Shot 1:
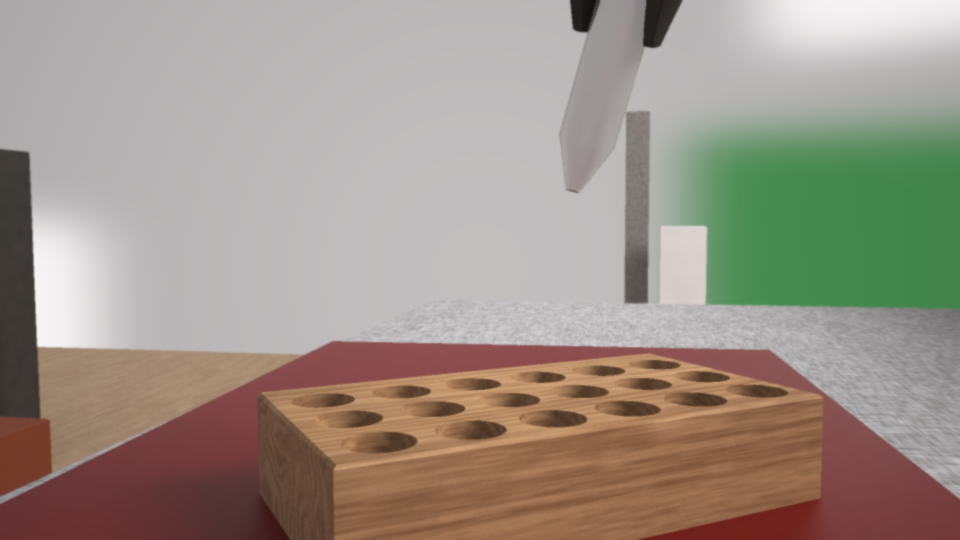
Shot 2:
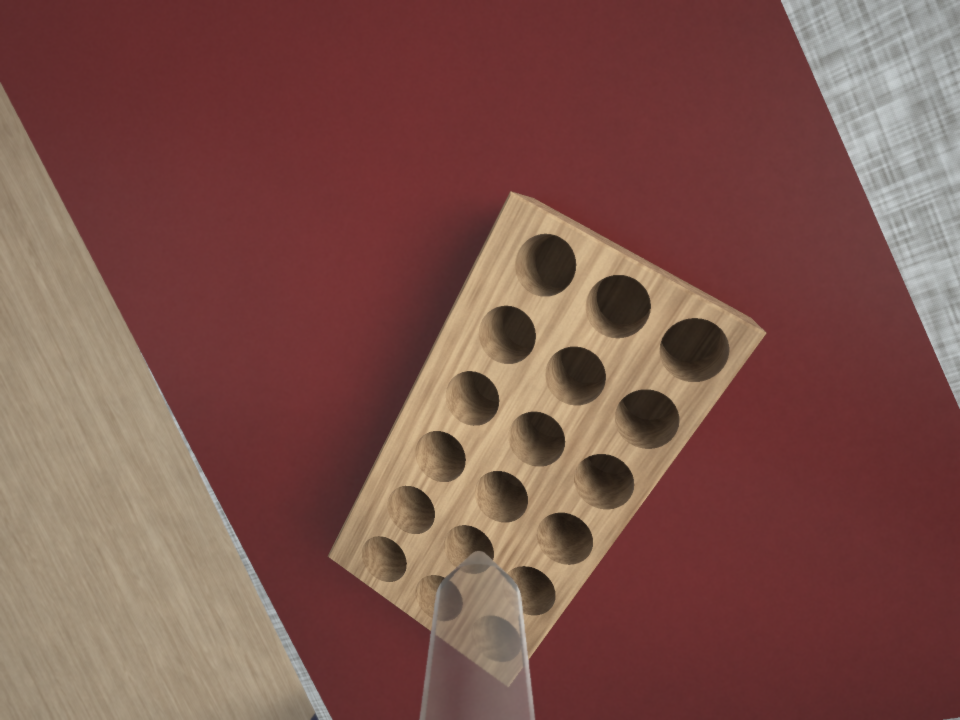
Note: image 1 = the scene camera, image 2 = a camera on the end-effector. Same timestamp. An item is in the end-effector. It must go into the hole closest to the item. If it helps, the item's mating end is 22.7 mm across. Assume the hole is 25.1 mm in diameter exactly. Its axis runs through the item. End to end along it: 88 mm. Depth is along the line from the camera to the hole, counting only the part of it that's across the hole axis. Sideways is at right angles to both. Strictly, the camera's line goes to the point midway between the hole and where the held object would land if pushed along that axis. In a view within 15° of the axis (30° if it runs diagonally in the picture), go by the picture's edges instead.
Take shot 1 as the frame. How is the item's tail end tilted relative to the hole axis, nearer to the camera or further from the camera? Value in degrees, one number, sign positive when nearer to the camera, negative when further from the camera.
8
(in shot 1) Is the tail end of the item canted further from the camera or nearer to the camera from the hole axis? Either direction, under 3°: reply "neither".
Nearer
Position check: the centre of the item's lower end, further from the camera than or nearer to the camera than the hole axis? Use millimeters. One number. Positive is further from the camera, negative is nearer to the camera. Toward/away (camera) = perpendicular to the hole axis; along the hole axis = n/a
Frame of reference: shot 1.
-7.6
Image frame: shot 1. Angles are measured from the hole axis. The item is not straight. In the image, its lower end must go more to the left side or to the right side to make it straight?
right
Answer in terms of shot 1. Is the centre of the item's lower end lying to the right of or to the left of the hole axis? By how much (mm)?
3.0 mm left
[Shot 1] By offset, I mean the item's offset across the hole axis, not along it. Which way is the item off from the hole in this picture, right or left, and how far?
Left, 3.0 mm
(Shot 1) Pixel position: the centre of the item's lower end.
(572, 191)
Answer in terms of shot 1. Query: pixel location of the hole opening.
(578, 391)
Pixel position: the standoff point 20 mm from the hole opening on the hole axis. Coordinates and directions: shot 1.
(579, 343)
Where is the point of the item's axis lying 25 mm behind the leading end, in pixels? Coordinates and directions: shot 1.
(590, 130)
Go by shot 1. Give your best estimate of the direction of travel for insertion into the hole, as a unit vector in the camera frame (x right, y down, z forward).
[0.00, 1.00, 0.07]
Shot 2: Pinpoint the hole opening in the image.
(536, 439)
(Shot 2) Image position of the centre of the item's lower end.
(478, 559)
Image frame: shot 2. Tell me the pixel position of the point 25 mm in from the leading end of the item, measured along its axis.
(478, 614)
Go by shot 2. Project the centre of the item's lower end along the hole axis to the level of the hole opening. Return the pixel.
(538, 457)
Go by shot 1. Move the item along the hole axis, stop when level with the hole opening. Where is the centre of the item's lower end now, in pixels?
(571, 395)
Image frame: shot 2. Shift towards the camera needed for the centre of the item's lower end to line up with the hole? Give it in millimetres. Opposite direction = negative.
6.8
